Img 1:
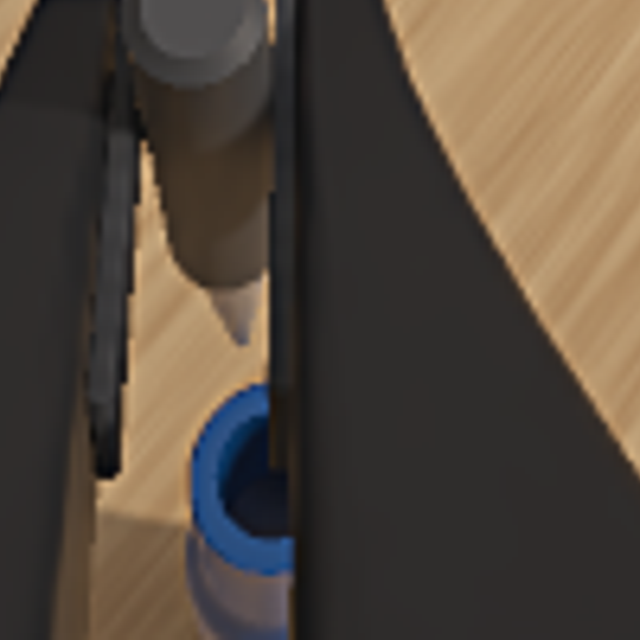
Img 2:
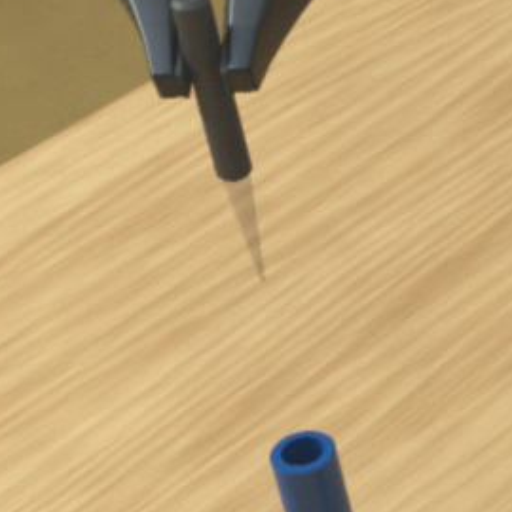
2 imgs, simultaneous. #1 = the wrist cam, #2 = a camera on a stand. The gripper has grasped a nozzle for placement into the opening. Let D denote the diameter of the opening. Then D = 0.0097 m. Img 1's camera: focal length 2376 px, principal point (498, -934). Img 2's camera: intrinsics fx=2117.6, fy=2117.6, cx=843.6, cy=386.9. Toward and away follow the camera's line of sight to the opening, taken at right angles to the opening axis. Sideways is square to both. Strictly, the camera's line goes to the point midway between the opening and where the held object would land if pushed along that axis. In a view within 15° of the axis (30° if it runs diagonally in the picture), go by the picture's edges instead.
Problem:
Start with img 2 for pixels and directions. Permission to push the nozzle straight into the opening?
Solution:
Yes. It's lined up and straight, so push it straight in.
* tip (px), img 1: (241, 338)
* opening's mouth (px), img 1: (272, 474)
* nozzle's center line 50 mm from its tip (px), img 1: (208, 110)
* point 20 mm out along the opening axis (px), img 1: (267, 422)
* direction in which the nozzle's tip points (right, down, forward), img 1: [-0.05, 0.65, 0.76]
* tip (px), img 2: (262, 279)
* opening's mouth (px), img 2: (302, 451)
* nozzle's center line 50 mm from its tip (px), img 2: (208, 71)
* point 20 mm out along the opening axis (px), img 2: (283, 381)
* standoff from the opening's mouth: 47.3 mm
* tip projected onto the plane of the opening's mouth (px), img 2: (307, 450)
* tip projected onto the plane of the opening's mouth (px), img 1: (258, 476)
